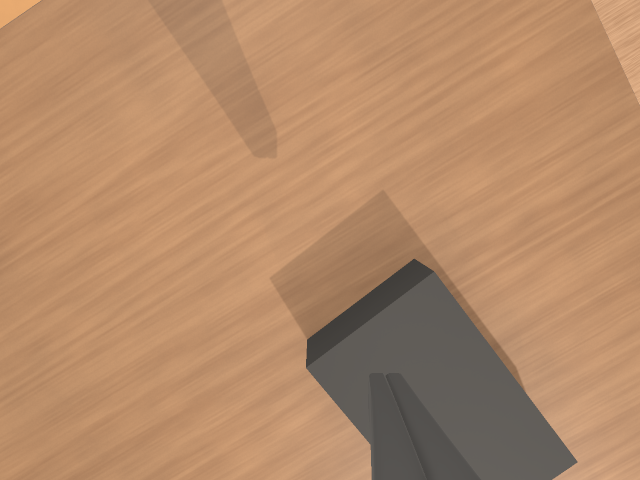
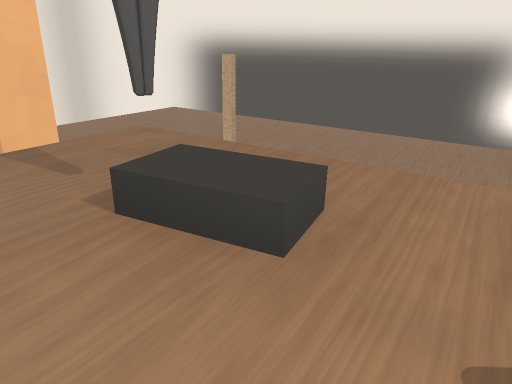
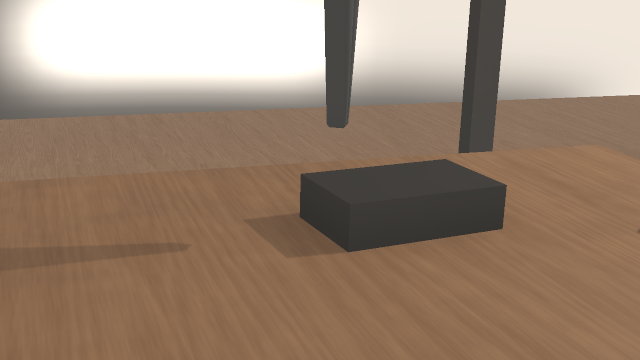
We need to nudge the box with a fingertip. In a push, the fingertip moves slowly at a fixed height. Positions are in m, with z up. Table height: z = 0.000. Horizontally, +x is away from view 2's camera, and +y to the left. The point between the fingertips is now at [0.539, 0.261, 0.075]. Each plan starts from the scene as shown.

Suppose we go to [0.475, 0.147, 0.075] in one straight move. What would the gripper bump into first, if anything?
Nothing

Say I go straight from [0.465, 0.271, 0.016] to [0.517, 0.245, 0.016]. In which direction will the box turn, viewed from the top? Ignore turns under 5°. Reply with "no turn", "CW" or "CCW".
CW

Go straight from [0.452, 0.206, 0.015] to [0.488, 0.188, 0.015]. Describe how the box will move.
It slides, and turns counterclockwise by about 15° (seen from above).

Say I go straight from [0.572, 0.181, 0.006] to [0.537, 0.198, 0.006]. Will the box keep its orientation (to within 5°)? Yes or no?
Yes

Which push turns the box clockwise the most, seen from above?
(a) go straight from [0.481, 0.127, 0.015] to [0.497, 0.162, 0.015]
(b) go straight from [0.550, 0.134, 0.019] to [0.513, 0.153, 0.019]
(b)

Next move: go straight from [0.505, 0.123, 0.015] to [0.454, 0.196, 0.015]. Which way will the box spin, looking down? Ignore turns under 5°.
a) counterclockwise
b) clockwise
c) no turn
b

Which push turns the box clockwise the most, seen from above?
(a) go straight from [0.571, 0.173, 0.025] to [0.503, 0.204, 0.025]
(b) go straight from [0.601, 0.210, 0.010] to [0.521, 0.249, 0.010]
(a)

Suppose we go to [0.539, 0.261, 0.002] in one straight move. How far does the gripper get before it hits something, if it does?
About 0.044 m

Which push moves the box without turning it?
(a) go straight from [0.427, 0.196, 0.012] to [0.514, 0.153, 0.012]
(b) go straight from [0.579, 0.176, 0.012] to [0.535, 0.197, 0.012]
(b)

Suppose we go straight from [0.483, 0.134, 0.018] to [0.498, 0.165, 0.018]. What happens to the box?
It slides along with almost no turn.
